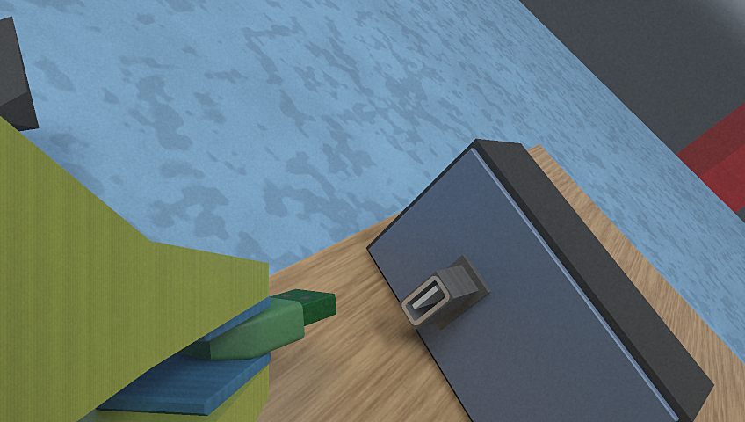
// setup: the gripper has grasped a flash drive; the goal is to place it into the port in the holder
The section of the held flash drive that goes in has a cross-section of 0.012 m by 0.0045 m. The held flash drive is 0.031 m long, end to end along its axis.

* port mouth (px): [424, 301]
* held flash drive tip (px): [315, 301]
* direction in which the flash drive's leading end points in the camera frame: [0.62, -0.10, 0.78]
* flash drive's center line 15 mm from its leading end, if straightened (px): [261, 314]
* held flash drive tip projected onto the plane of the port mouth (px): [413, 277]
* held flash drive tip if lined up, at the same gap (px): [328, 330]
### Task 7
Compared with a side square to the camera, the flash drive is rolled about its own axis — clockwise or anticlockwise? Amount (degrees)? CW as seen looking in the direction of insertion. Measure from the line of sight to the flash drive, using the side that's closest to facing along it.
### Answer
19° clockwise
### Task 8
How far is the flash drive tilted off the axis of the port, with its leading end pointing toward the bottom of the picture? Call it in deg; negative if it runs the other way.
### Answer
-4
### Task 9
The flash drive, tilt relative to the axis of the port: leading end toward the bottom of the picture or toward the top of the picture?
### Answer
up
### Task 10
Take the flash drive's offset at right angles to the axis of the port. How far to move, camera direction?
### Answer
2 mm toward the camera.
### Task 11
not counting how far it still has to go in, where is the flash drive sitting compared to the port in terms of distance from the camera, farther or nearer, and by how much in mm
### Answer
farther, 2 mm
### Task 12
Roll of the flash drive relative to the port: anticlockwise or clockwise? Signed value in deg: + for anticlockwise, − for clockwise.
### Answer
-38
